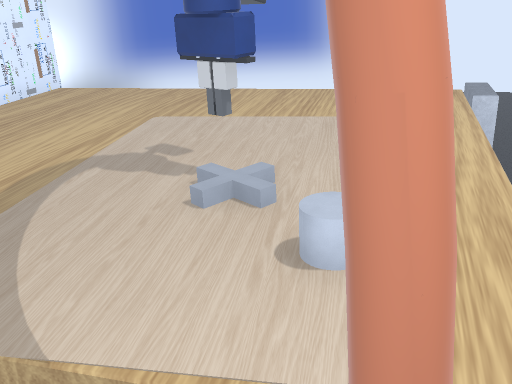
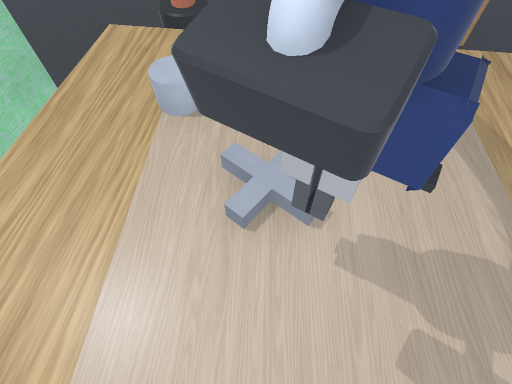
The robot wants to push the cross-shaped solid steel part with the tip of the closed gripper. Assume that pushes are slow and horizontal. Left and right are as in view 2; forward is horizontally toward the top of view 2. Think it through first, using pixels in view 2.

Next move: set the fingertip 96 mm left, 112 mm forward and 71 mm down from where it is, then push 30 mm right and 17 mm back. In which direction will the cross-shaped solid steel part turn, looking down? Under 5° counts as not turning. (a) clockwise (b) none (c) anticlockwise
Center of mass: (269, 181)
Path: (208, 154) to (233, 166)
The line of the push goes through the center of mass.
That leaves almost no lever to turn it.
Answer: b
